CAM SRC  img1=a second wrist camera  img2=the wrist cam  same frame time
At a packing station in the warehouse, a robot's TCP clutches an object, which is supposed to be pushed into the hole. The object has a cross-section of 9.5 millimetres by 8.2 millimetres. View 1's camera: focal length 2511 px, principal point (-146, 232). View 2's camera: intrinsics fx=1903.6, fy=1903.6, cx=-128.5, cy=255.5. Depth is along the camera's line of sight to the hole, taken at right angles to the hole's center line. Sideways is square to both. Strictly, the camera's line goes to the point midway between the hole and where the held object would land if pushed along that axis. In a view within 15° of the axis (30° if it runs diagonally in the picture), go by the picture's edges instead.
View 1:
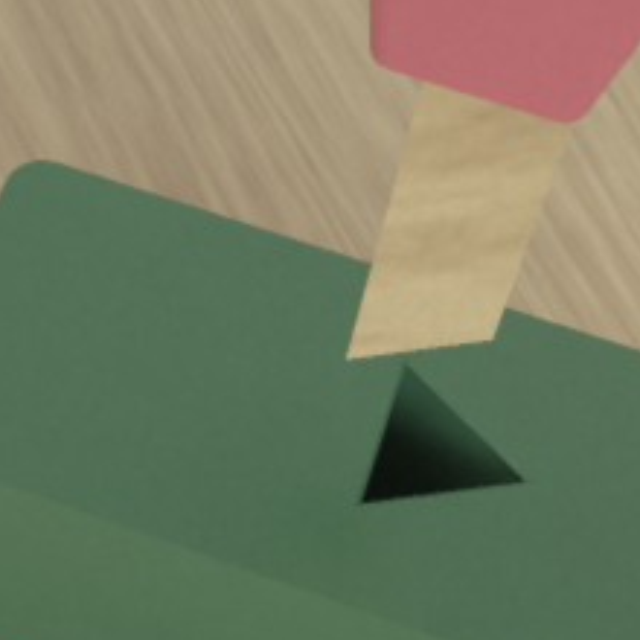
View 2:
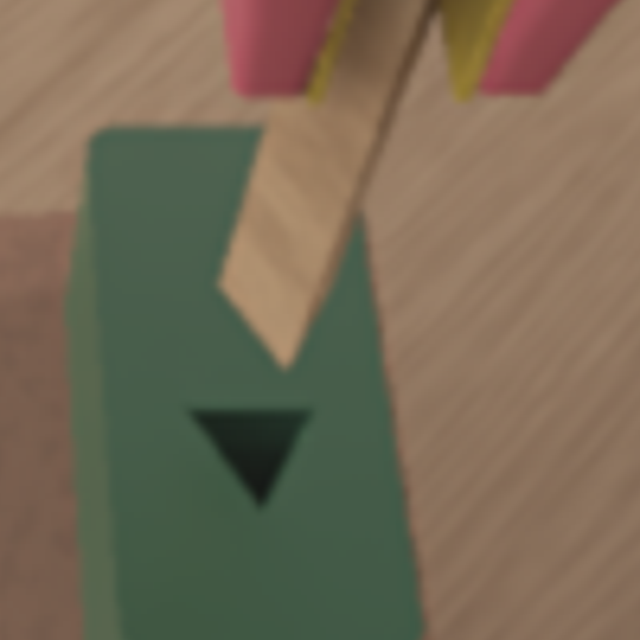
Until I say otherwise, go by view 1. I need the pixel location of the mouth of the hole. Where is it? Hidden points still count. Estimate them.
(431, 447)

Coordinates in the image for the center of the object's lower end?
(408, 312)

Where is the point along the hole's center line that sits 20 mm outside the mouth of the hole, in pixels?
(485, 304)

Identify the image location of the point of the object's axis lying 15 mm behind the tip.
(448, 185)

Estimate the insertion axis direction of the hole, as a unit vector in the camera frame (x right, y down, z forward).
[0.03, 0.52, 0.85]

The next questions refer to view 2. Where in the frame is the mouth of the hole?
(254, 441)

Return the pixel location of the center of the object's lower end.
(279, 312)

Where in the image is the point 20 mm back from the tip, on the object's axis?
(325, 180)

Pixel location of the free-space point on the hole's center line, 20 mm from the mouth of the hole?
(292, 335)

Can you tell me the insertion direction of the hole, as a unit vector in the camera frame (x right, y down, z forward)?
[0.02, 0.52, 0.85]

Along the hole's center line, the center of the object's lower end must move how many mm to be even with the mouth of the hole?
16.2 mm

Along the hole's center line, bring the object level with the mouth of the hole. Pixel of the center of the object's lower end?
(250, 399)

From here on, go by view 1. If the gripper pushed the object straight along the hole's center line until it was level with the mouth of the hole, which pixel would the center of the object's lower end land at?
(371, 426)

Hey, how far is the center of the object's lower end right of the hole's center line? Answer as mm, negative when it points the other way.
-4.3

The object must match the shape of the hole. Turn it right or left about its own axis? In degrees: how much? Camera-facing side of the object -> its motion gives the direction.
0 deg
